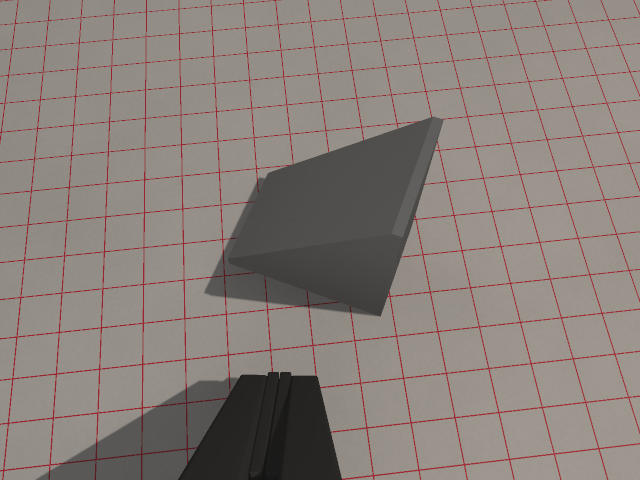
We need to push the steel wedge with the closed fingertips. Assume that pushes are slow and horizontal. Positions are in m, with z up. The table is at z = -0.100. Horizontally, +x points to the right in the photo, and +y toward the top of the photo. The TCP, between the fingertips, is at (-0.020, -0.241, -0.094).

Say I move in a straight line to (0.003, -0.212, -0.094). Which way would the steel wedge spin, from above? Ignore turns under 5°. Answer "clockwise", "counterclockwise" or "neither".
counterclockwise

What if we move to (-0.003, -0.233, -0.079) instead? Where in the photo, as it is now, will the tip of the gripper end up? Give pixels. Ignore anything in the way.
(363, 348)

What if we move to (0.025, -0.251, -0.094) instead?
(496, 454)
